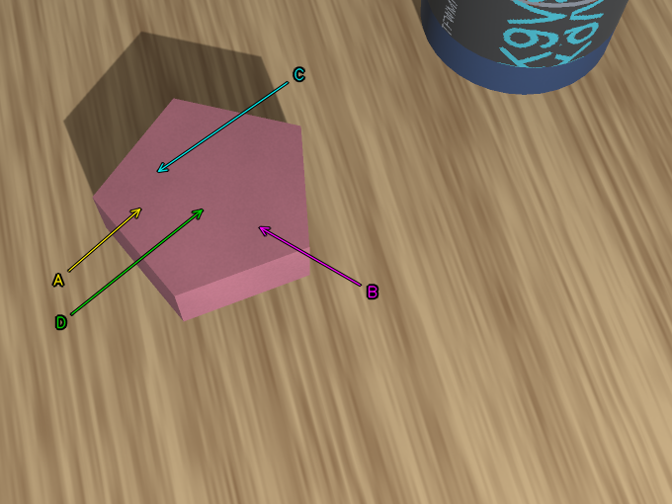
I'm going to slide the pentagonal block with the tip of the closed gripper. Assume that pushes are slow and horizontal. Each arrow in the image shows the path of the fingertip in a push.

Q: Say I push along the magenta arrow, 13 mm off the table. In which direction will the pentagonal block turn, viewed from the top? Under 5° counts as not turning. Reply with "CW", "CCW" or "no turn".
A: no turn
